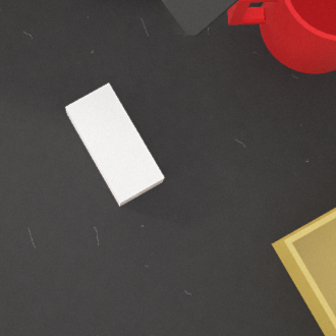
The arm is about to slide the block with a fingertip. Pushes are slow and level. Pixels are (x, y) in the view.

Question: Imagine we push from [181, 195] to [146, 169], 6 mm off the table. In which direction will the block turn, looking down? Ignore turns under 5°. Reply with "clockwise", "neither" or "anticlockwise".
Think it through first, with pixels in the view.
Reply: In the view, it goes mostly left.
The center of mass is at [114, 145].
The push's line passes through the center of mass.
Pushing left, through the center of mass, slides it with almost no turn.
Answer: neither
